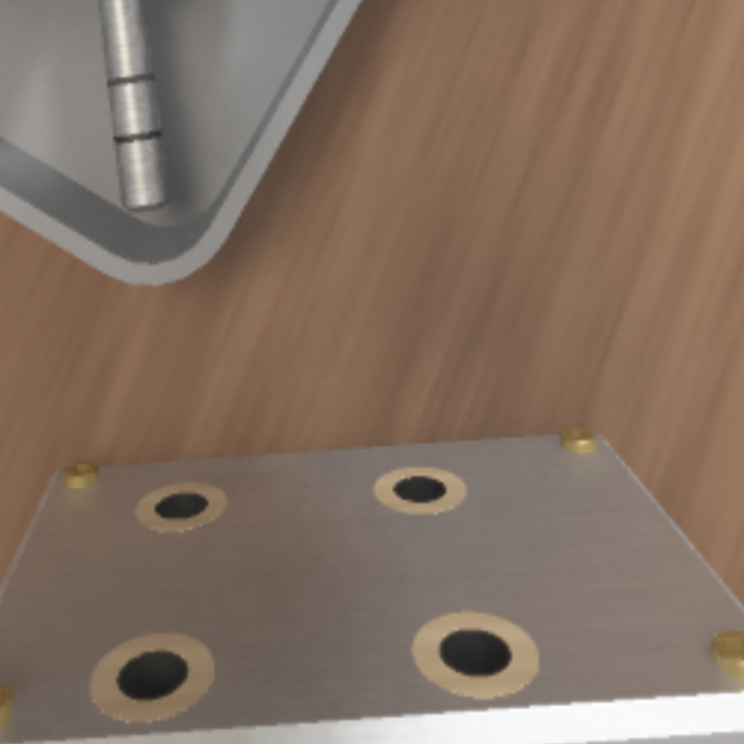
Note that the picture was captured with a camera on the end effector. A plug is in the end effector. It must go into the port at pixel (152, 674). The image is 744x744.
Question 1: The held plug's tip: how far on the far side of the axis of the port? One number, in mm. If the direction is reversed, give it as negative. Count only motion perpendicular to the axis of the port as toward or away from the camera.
28
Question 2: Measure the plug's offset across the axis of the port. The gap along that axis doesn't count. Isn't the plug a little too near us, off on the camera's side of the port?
No
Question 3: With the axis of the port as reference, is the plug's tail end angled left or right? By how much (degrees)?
4° left
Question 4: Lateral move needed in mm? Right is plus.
-2 mm
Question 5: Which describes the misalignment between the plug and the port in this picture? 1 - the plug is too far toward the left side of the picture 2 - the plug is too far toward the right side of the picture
2
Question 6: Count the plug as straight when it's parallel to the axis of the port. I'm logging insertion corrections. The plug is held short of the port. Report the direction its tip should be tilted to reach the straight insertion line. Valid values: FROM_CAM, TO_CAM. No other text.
FROM_CAM
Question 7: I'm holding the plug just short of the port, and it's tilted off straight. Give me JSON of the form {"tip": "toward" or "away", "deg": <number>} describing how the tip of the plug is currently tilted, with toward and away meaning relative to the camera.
{"tip": "toward", "deg": 4}
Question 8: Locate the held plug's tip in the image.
(146, 209)
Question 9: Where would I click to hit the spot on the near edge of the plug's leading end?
(147, 211)
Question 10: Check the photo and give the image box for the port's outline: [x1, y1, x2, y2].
[116, 650, 188, 701]
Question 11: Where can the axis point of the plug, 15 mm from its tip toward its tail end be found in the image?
(132, 95)
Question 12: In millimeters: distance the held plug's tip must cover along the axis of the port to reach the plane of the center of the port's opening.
39 mm
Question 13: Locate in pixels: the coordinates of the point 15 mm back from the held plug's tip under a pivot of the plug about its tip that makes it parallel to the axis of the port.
(140, 94)
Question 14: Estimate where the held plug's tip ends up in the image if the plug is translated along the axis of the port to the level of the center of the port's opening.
(162, 521)
